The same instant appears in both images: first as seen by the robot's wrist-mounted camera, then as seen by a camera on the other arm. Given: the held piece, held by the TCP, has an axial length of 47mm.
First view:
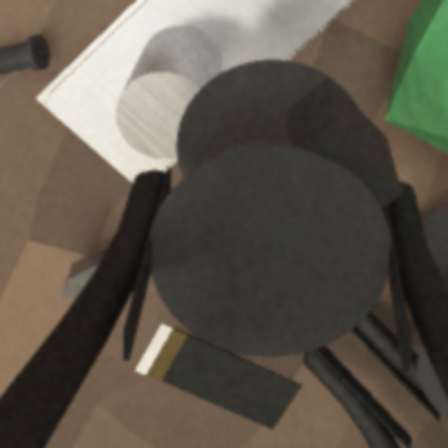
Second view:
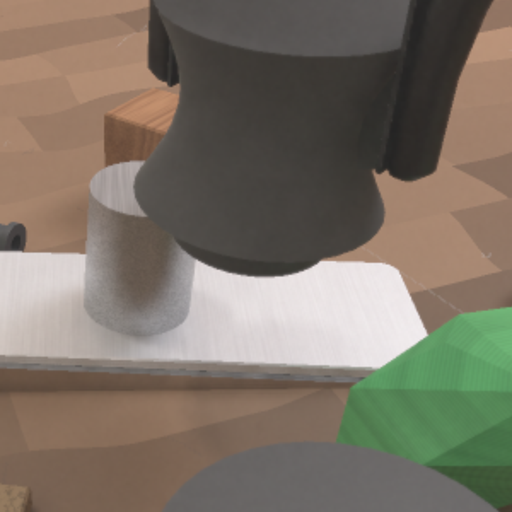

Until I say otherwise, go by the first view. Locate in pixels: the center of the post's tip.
(163, 116)

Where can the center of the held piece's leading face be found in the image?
(272, 128)

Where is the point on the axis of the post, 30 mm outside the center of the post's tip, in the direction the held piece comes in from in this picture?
(138, 186)

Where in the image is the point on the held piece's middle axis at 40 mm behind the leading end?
(270, 232)

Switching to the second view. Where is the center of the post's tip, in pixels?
(146, 187)

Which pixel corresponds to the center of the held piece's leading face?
(248, 234)

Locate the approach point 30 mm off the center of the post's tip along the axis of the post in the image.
(159, 55)

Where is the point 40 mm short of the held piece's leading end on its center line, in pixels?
(285, 39)

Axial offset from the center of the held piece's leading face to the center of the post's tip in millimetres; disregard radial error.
2.0 mm

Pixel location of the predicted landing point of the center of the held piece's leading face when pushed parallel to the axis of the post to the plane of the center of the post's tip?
(247, 242)

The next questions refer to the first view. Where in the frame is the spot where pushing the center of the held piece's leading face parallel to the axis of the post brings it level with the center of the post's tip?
(273, 124)

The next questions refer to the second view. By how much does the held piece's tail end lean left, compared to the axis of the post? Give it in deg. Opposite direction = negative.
-1

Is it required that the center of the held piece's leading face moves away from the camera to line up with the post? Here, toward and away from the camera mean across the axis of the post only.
yes

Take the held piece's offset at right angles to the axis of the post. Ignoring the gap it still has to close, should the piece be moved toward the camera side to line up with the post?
No

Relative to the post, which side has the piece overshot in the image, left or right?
Right

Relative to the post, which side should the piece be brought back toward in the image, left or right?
Left
